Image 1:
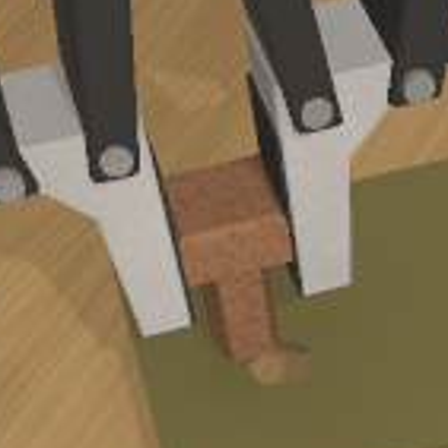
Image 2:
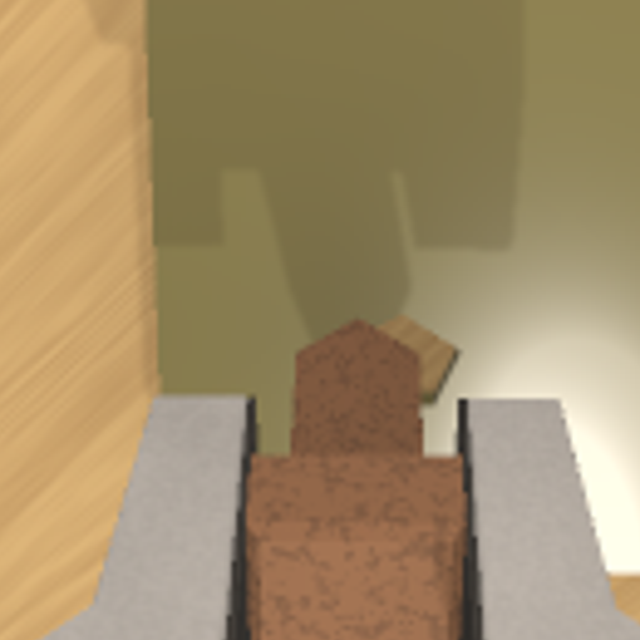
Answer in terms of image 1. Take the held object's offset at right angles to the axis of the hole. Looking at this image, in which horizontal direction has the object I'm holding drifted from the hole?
To the left.

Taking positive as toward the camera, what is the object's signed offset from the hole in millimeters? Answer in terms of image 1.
-2.4 mm

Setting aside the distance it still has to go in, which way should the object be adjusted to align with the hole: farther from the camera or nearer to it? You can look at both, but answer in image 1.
Nearer
